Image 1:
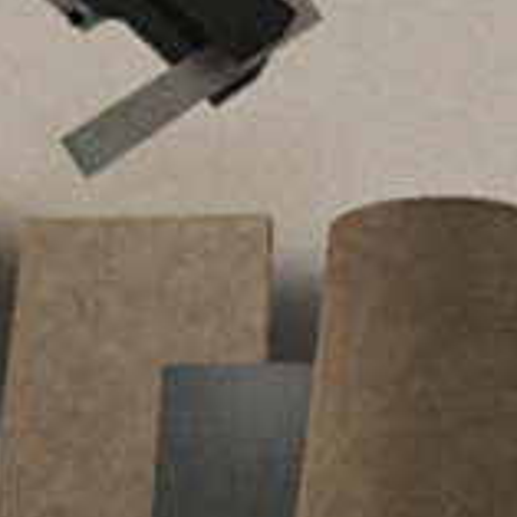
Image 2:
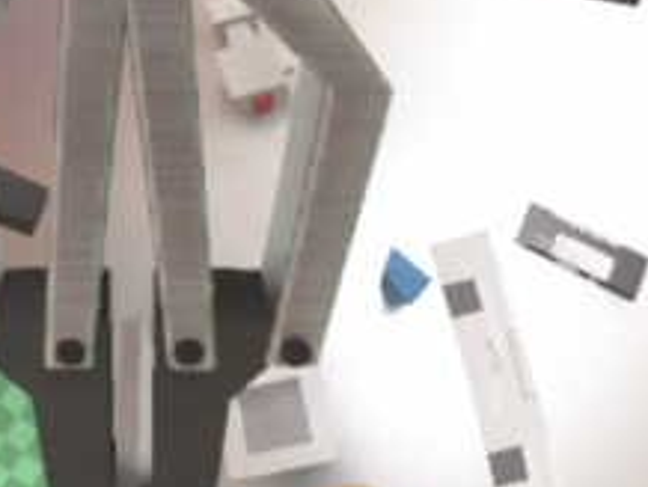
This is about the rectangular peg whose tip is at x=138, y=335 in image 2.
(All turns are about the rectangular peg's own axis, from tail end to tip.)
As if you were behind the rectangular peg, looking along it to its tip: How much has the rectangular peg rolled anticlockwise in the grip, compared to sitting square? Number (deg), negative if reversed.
+18
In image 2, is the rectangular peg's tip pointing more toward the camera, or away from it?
Away
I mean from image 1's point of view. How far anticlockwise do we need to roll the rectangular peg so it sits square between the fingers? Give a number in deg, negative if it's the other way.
+18
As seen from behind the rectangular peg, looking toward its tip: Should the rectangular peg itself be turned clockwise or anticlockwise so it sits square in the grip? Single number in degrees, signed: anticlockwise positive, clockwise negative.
-18
